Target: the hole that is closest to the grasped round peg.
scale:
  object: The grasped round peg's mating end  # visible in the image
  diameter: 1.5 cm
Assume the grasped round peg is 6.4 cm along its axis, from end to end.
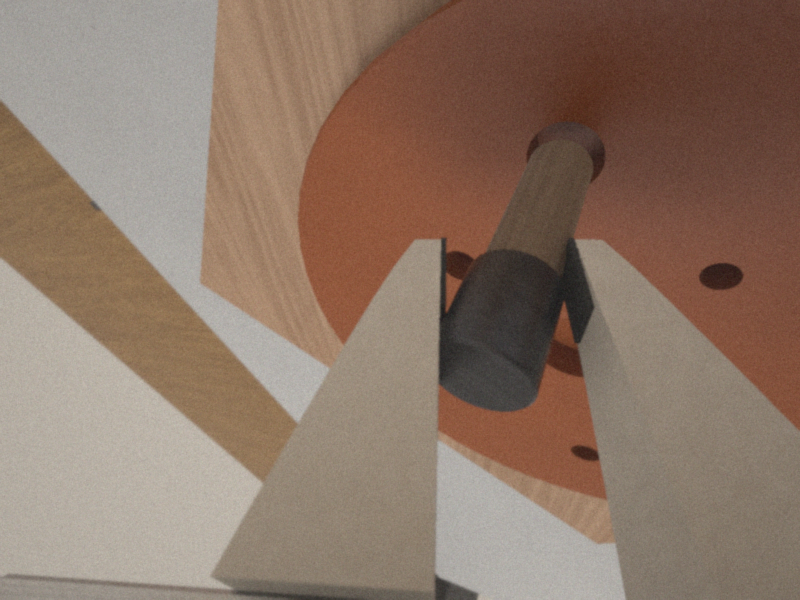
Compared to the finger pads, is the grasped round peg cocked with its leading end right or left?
Right

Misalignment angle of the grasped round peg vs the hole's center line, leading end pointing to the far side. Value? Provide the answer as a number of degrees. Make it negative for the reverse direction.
-1

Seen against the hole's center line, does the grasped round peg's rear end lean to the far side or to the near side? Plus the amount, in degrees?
Far side, 1 degree

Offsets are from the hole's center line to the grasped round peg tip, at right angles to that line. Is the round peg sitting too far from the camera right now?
No

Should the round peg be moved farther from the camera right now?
Yes

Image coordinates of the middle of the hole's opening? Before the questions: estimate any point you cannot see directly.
[564, 158]

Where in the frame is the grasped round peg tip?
[560, 167]

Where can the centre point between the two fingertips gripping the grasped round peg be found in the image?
[503, 256]

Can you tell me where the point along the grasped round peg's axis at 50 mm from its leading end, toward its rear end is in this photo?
[502, 316]

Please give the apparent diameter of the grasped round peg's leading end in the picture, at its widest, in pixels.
56 px

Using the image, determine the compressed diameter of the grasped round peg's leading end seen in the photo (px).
49 px

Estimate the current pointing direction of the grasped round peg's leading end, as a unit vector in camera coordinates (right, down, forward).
[0.41, -0.70, 0.59]

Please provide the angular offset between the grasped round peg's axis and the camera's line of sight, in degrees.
31 degrees

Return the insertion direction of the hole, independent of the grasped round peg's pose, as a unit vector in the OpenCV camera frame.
[0.40, -0.69, 0.61]

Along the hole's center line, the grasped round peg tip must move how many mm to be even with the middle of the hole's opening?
7 mm

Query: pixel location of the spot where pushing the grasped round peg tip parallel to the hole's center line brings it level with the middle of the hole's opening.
[565, 152]

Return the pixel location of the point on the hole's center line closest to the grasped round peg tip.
[558, 173]

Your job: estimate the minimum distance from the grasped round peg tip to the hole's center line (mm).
2 mm
